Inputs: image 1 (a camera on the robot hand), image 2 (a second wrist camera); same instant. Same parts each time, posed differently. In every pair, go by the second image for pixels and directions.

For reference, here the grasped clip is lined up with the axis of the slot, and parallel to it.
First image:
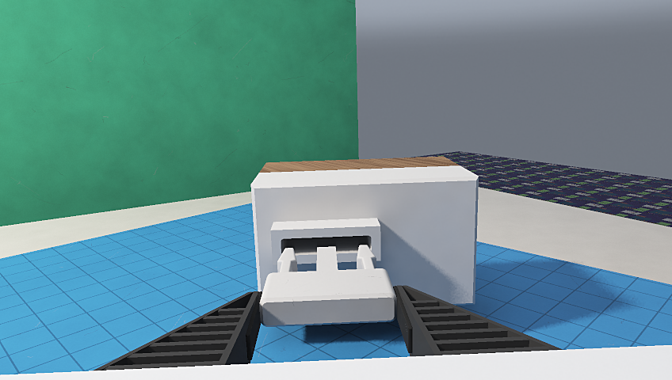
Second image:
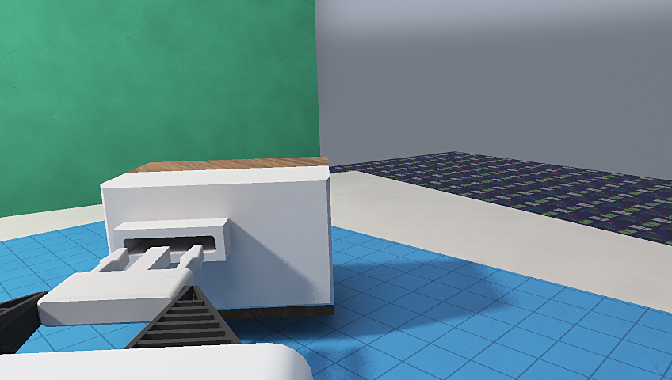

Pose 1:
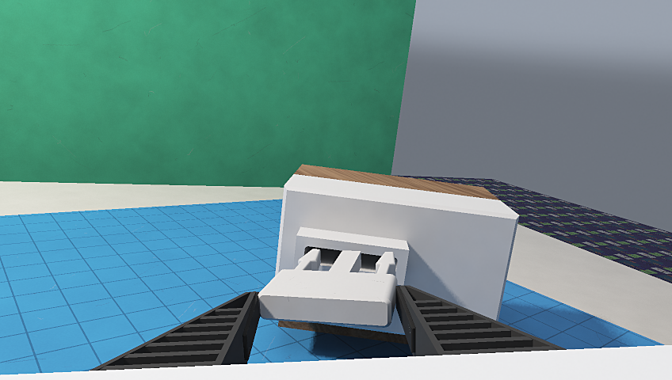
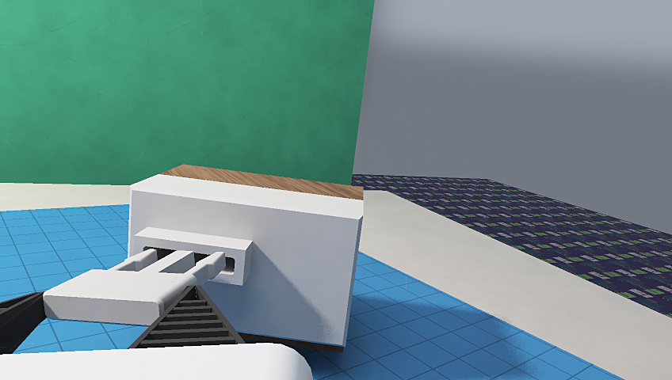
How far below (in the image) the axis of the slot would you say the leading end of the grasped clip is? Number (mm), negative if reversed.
-2.4
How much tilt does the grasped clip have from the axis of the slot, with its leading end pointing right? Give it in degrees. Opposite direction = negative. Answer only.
+9
